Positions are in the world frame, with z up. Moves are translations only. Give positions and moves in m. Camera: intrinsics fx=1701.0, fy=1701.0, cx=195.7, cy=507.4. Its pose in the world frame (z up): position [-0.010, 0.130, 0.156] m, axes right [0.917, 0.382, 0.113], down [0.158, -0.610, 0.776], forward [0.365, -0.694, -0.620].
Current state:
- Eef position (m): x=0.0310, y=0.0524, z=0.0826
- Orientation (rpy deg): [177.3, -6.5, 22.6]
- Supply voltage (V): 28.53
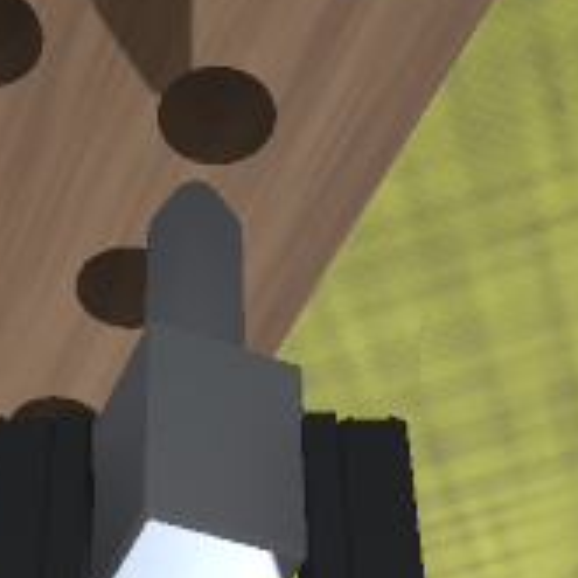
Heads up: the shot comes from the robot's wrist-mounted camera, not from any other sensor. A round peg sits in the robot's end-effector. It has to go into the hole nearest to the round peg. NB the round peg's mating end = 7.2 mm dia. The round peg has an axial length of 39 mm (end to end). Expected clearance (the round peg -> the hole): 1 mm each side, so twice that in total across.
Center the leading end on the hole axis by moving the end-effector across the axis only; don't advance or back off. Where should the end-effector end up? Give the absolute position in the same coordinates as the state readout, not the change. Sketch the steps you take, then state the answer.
Now at x=0.0310, y=0.0524, z=0.0826
Move by x=-0.0001, y=0.0046, z=0.0000
x: 0.0310 - 0.0001 = 0.0309
y: 0.0524 + 0.0046 = 0.0570
z: 0.0826 + 0.0000 = 0.0826
So: x=0.0309, y=0.0570, z=0.0826

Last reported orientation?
[177.3, -6.5, 22.6]
